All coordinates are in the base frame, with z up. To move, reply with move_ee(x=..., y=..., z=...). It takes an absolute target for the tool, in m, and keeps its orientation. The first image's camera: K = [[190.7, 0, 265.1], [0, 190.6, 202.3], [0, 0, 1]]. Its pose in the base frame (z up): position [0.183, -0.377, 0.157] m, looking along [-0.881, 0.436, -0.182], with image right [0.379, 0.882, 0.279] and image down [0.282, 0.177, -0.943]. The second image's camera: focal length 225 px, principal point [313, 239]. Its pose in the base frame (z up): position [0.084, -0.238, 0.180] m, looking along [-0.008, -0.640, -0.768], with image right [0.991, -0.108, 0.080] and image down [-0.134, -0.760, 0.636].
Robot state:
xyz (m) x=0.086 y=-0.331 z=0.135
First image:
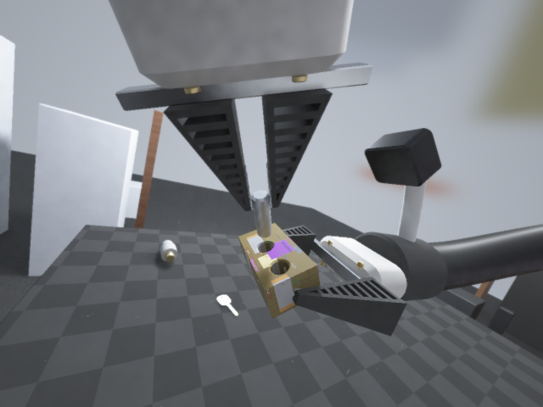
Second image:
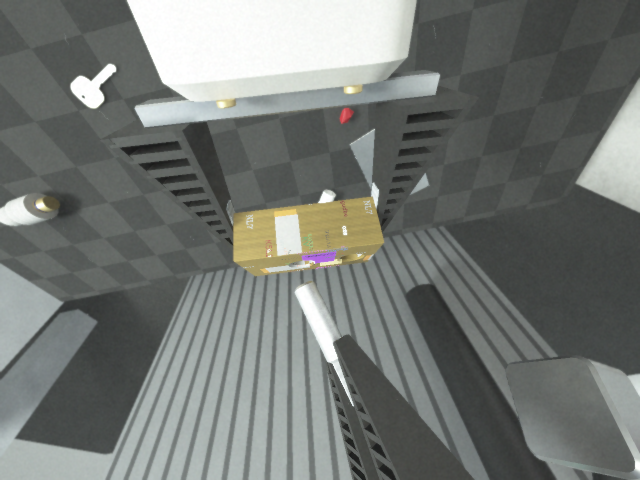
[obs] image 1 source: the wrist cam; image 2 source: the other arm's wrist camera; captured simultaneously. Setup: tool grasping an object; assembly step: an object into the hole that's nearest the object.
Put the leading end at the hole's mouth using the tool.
move_ee(x=0.086, y=-0.328, z=0.125)
